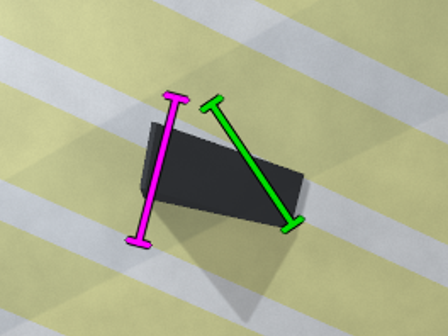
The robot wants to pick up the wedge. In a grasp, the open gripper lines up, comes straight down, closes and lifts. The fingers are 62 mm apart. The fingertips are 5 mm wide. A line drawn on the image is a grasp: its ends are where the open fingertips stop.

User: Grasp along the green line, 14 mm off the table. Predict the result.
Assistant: It slips out of the fingers as they lift.
